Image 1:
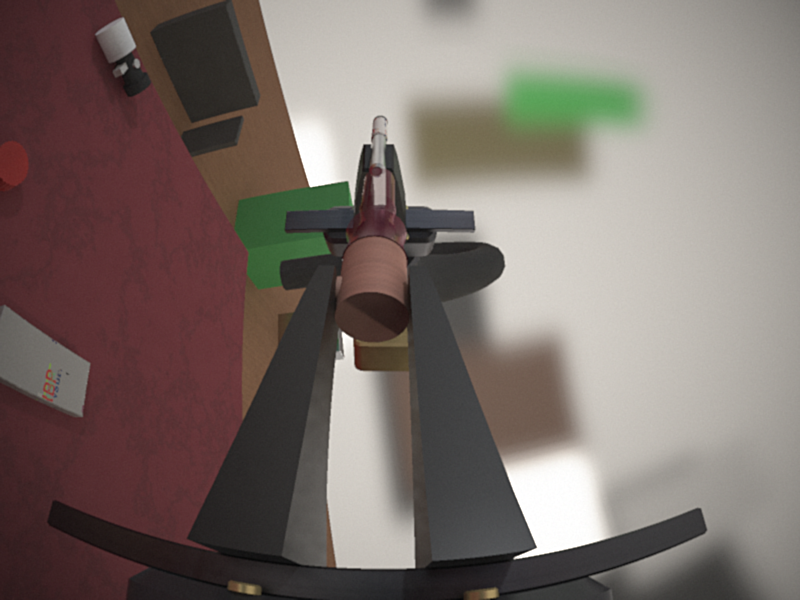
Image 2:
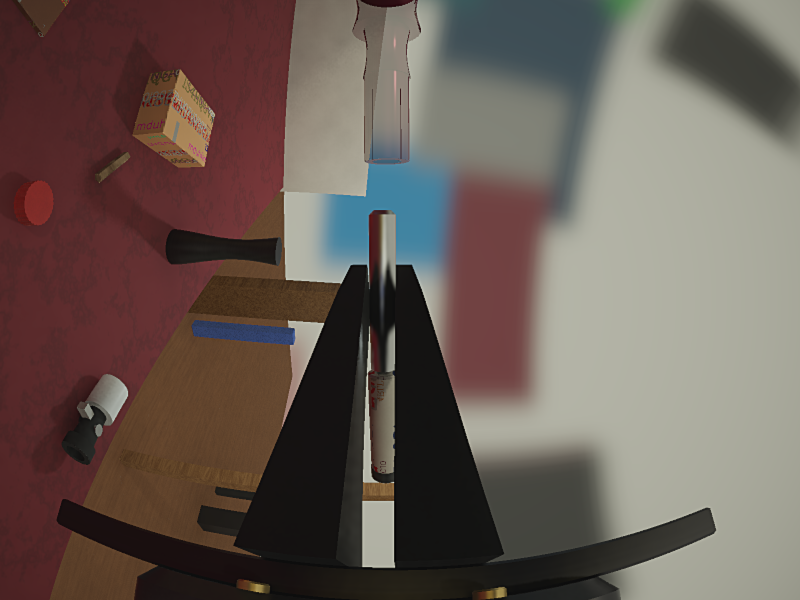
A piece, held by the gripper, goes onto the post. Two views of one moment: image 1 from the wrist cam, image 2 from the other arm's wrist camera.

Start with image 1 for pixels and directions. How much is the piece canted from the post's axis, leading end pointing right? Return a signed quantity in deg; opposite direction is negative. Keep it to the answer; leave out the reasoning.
1
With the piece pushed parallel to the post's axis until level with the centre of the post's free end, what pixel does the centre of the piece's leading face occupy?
(379, 168)
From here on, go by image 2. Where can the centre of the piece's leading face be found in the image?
(386, 161)
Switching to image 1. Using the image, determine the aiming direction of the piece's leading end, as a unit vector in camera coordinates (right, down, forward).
[-0.03, -0.69, 0.72]
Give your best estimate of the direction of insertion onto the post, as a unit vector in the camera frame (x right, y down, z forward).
[-0.04, -0.68, 0.74]
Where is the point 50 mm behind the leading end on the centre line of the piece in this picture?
(375, 252)
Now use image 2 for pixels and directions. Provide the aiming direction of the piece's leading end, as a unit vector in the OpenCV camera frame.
[0.01, 0.98, 0.22]
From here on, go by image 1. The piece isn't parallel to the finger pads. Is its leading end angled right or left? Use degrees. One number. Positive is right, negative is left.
0
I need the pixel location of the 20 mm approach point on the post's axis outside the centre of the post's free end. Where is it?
(376, 190)
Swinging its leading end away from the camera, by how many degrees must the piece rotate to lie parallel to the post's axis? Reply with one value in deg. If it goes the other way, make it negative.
1
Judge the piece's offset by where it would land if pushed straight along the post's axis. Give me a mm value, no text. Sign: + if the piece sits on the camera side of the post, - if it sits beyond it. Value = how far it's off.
1.4
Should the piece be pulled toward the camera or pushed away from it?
pushed
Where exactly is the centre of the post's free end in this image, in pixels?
(377, 171)
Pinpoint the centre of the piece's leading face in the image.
(379, 180)
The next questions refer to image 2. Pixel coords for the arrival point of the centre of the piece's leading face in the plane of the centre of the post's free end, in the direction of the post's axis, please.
(386, 210)
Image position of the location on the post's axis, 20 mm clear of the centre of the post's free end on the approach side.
(382, 138)
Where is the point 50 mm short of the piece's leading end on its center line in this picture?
(386, 5)
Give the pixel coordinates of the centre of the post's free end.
(382, 210)
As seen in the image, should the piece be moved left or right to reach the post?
Left
